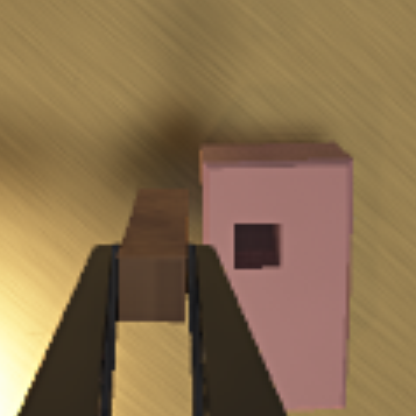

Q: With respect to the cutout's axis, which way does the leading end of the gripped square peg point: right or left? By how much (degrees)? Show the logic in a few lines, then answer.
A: Leading end at (163, 212)
50 mm back along its center line: (153, 278)
If it were straight, that would be at (154, 278)
The difference has a component of 1.6 px left
At about 6.24 px/mm, that's 1.6 / 6.24 = 0.3 mm
Its rear end leans asin(0.3 / 50) = 0° that way
So: 0 degrees

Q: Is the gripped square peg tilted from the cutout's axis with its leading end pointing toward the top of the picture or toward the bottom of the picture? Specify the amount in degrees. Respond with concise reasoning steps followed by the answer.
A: Leading end at (163, 212)
50 mm back along its center line: (153, 278)
If it were straight, that would be at (154, 278)
The difference has a component of 0.1 px toward the bottom of the picture
At about 5.91 px/mm, that's 0.1 / 5.91 = 0.0 mm
Its rear end leans asin(0.0 / 50) = 0° that way
So: 0 degrees

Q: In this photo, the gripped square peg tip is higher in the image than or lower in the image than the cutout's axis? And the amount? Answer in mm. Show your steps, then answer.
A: Leading end at (163, 212), cutout at (257, 246)
Gap along the axis ≈ 35.5 mm
Pushed straight in, it lands at (168, 182)
Its miss has a component of 63.9 px toward the top of the picture
Scale that way ≈ 3.82 px/mm
Offset = 63.9 / 3.82 = 16.7 mm
So: higher, 16.7 mm

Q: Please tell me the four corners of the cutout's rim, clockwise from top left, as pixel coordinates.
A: (234, 224), (281, 223), (280, 267), (234, 268)

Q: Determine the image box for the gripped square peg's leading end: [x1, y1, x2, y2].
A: [139, 187, 188, 236]

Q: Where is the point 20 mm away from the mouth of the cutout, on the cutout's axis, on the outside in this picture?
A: (263, 267)

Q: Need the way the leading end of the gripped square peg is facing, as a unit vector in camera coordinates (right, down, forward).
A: [0.09, -0.02, 1.00]
